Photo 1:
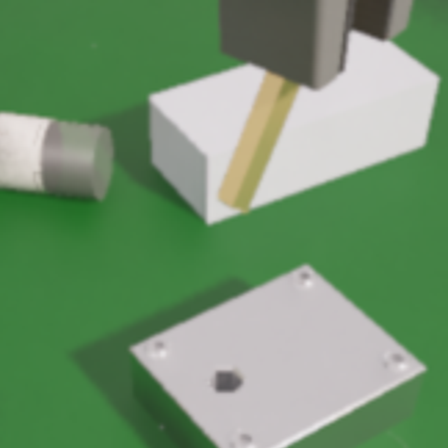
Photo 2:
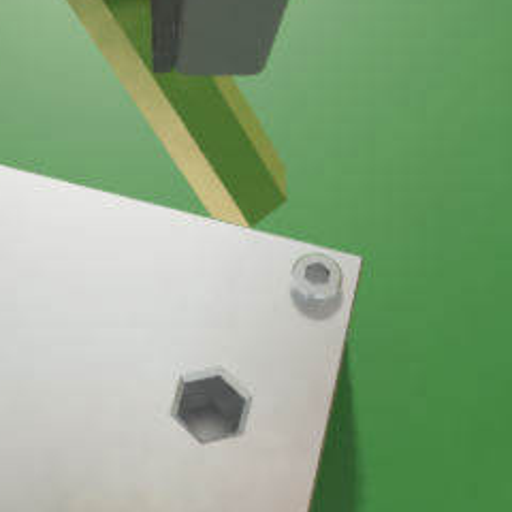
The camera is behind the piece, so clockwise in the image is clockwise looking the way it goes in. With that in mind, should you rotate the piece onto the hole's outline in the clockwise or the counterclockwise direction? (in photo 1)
Rotate it in the clockwise direction.

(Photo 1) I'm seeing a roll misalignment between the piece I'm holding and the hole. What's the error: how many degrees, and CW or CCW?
16° CCW

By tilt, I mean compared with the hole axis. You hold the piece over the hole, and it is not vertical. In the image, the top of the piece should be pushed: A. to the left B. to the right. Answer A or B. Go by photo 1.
A

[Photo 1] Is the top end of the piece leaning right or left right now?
Right

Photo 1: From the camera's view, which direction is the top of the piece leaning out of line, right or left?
Right

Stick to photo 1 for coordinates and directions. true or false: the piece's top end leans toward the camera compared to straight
false

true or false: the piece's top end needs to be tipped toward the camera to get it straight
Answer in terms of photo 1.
true

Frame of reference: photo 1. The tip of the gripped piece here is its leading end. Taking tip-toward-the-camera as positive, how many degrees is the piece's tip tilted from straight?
16 degrees
